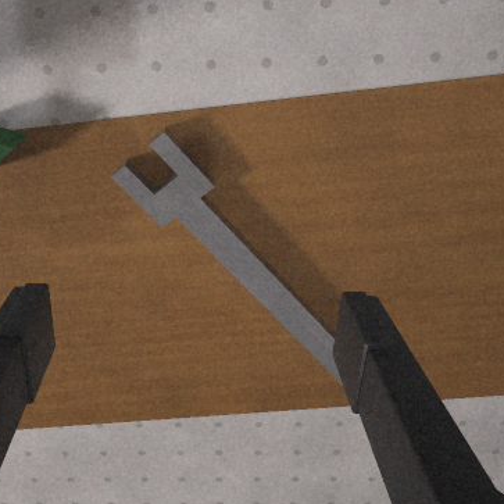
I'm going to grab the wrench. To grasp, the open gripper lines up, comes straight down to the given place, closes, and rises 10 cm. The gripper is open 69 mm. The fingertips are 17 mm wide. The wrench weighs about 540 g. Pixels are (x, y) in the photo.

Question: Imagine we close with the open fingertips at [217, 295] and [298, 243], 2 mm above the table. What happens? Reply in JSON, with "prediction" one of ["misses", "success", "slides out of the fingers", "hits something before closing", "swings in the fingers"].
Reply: {"prediction": "success"}
